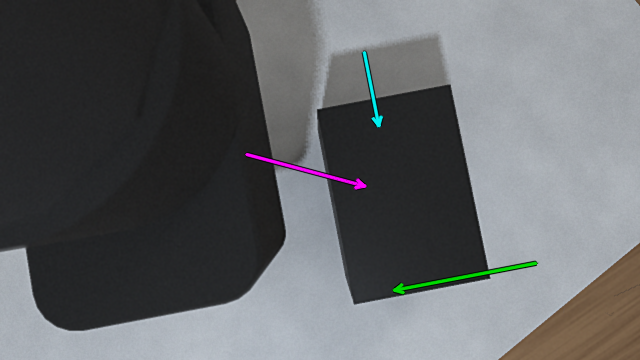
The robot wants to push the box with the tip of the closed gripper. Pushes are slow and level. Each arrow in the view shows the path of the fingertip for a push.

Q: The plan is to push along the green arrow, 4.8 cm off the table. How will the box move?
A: It slides, and turns clockwise by about 40° (seen from above).
